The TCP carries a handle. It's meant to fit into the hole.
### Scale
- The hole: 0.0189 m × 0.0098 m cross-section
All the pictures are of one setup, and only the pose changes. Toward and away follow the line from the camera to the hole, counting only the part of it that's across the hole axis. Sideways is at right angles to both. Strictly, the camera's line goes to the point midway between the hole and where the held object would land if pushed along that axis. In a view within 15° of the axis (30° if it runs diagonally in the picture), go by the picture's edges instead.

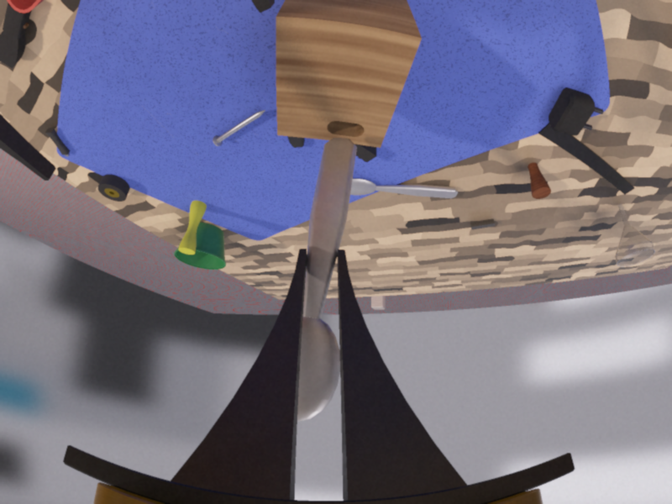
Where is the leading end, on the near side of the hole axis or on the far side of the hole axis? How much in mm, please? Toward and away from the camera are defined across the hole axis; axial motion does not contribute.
1.6 mm to the near side
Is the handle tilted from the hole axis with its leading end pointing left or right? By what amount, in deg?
5° right
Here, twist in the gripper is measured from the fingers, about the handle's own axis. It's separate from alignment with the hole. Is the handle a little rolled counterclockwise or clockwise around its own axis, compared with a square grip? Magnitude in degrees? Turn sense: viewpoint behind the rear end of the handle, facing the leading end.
9° counterclockwise
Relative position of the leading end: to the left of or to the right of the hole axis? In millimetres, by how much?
1.7 mm left
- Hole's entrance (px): (345, 129)
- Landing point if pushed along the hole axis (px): (342, 126)

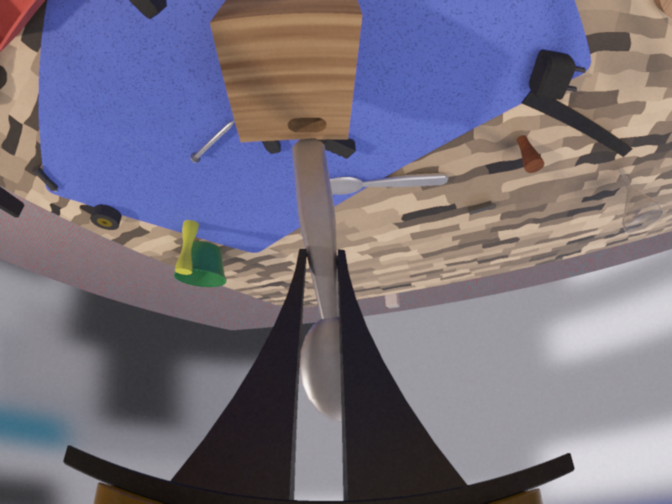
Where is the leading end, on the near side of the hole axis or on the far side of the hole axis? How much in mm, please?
5.1 mm to the far side
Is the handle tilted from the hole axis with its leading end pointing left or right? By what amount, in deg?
6° left
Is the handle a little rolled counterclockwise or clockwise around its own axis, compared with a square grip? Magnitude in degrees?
1° clockwise
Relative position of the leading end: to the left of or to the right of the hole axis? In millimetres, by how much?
0.3 mm right
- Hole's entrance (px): (307, 125)
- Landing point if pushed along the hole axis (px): (307, 132)

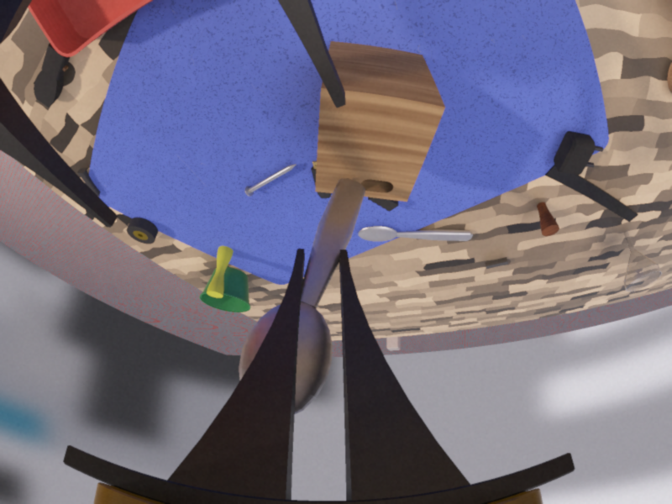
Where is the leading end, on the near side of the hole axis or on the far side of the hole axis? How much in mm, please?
6.0 mm to the near side
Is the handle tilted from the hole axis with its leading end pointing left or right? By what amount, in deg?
9° right
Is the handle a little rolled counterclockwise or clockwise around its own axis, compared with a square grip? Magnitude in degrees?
15° clockwise
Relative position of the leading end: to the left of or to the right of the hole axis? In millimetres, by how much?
13.4 mm left
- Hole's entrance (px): (377, 186)
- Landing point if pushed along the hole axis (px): (353, 178)

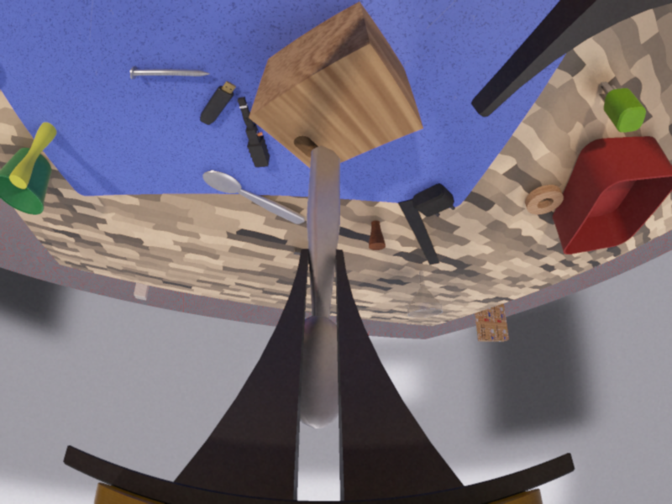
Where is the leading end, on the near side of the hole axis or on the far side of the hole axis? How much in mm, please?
7.1 mm to the near side
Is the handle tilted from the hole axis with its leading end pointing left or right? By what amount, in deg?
0°
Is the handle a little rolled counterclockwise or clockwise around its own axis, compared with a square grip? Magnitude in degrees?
31° clockwise
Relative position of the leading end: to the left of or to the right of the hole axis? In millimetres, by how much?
9.4 mm right
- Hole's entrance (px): (308, 147)
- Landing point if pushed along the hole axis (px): (326, 138)

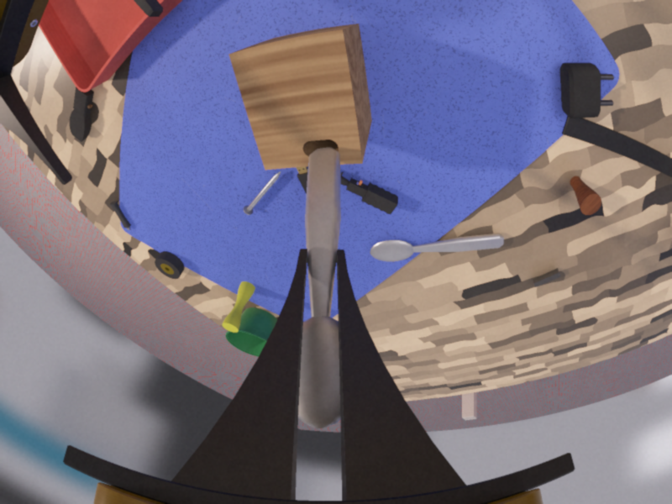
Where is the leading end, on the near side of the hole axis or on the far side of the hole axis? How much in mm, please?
1.4 mm to the near side
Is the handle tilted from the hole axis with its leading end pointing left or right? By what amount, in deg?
16° left
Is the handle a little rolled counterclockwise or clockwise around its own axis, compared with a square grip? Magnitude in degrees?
12° counterclockwise
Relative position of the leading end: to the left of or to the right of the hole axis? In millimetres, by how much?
2.3 mm right
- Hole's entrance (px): (320, 148)
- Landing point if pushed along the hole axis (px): (325, 148)

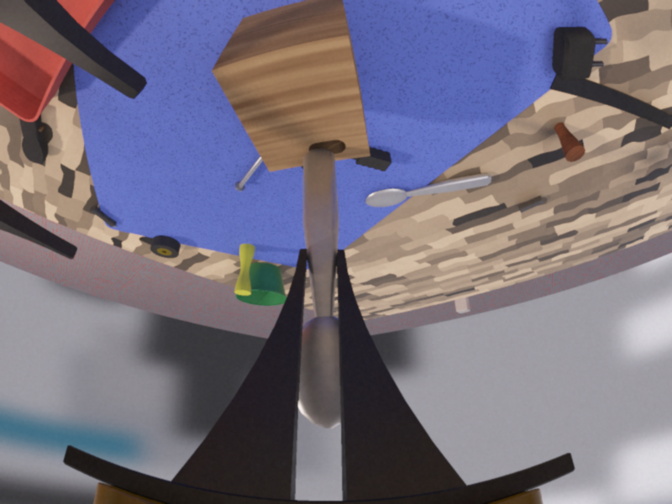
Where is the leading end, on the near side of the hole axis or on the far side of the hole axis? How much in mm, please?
2.0 mm to the far side
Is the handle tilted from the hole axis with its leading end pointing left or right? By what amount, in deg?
2° left
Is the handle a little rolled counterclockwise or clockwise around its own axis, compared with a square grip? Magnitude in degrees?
6° counterclockwise
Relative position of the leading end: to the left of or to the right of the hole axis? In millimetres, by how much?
4.2 mm left
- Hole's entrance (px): (327, 148)
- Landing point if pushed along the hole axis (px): (318, 150)

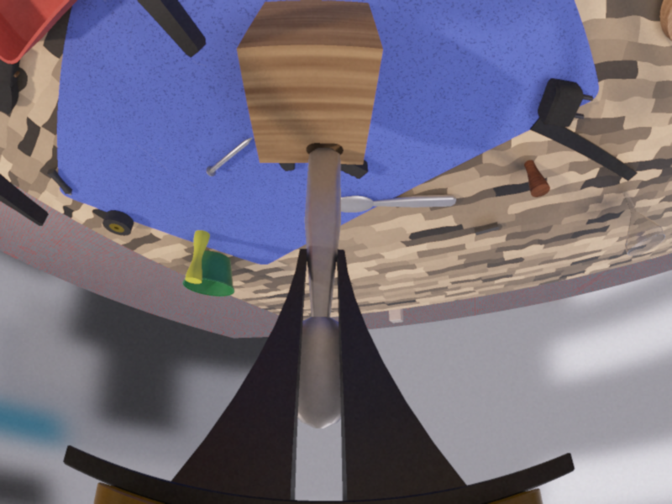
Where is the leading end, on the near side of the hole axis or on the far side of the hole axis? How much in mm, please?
0.0 mm
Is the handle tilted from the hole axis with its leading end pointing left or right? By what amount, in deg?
0°
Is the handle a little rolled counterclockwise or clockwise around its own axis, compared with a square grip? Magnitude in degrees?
0°
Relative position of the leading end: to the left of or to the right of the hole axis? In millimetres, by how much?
0.0 mm
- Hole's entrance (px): (324, 150)
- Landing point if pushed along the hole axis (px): (324, 150)

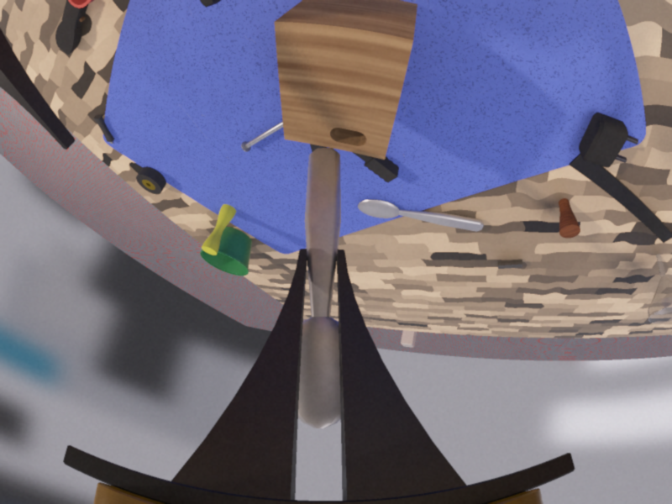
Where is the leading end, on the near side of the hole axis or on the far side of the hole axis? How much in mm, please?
7.0 mm to the far side
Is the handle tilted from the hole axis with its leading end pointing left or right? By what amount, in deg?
14° left
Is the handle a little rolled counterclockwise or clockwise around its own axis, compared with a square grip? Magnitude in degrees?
7° counterclockwise
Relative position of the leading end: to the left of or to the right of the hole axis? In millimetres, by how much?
8.7 mm left
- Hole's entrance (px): (348, 137)
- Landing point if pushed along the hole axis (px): (328, 140)
